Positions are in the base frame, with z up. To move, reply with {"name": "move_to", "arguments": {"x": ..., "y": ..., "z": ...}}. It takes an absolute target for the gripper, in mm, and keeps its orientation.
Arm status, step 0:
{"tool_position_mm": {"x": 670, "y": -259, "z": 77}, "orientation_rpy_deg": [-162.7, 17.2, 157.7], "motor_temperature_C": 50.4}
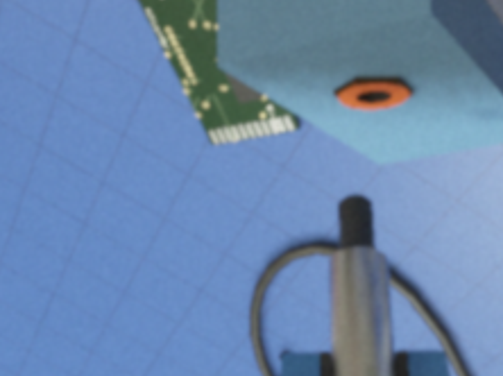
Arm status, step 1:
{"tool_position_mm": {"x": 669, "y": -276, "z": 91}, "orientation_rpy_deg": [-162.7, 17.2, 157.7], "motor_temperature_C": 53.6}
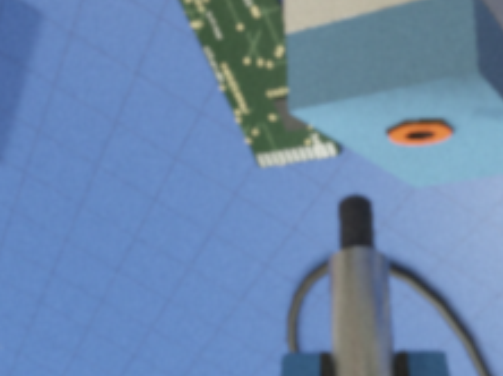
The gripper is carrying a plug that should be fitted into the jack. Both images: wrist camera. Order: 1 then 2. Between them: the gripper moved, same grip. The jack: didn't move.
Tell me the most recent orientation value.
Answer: [-162.7, 17.2, 157.7]

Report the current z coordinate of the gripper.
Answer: 91 mm

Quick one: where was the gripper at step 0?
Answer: {"x": 670, "y": -259, "z": 77}
